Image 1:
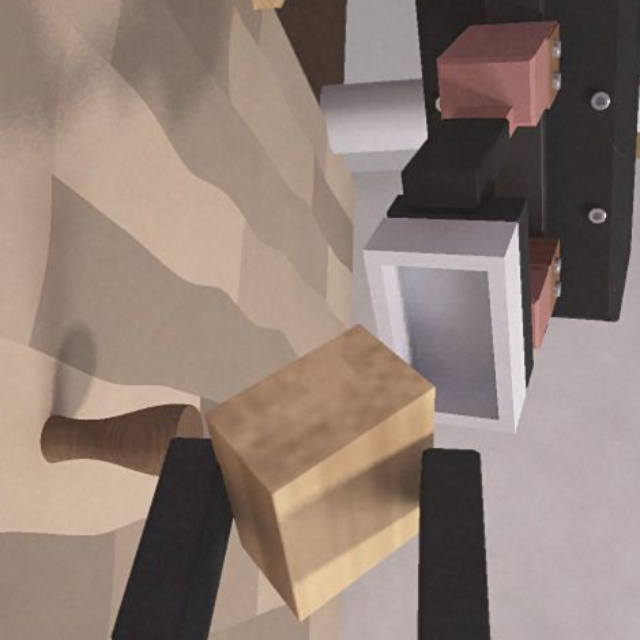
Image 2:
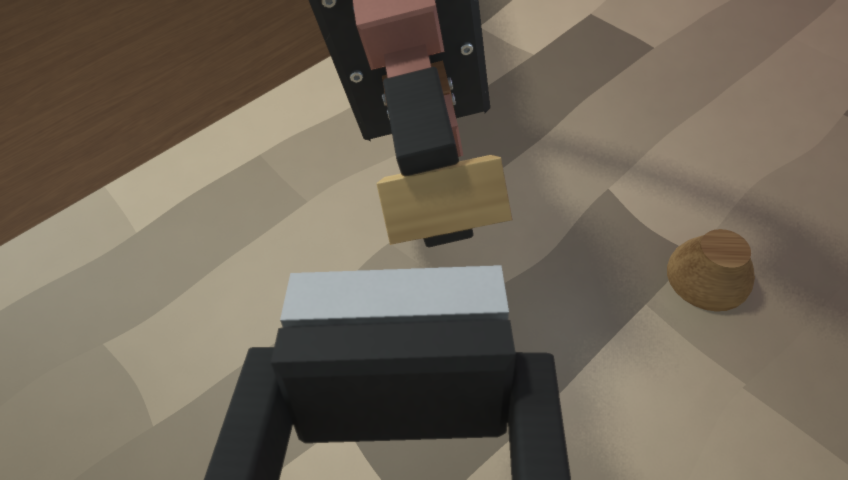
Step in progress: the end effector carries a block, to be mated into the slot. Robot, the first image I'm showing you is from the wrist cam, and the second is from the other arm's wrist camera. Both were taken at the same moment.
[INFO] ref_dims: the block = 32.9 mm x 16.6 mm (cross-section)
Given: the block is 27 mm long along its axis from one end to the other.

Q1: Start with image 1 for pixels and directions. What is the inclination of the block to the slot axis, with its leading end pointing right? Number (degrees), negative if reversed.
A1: 30
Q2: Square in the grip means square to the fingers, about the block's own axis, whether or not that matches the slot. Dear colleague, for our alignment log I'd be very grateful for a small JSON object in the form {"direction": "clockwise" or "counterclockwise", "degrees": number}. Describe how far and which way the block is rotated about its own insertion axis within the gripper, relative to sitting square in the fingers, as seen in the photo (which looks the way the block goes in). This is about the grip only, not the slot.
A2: {"direction": "counterclockwise", "degrees": 3}
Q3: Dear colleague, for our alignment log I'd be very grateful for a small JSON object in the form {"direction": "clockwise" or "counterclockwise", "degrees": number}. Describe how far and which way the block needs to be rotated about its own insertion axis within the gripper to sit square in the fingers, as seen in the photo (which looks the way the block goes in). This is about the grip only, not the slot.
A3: {"direction": "clockwise", "degrees": 3}
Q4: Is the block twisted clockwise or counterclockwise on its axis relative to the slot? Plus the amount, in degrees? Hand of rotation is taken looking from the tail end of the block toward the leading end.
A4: Clockwise, 10 degrees
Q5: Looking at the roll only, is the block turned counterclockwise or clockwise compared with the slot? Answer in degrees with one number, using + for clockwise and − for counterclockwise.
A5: 10
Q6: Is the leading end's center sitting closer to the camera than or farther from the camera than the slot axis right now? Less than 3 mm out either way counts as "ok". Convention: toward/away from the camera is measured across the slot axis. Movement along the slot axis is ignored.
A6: Closer
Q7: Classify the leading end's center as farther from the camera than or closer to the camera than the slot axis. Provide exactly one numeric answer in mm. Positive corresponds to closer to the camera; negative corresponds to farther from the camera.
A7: 11.7
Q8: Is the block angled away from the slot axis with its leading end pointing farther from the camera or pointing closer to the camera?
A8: Closer
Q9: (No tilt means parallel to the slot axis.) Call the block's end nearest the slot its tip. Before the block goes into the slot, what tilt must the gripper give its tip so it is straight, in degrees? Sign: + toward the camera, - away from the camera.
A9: -14°
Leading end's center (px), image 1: [398, 427]
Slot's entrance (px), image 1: [442, 346]
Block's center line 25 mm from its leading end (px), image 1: [264, 517]
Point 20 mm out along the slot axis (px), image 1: [413, 415]
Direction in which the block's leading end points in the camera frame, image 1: [0.78, -0.45, 0.43]
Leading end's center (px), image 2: [444, 201]
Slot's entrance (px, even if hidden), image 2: [399, 312]
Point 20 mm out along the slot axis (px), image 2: [401, 250]
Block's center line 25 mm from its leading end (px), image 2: [442, 193]
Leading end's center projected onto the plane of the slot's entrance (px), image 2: [451, 300]
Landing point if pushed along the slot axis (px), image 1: [453, 300]
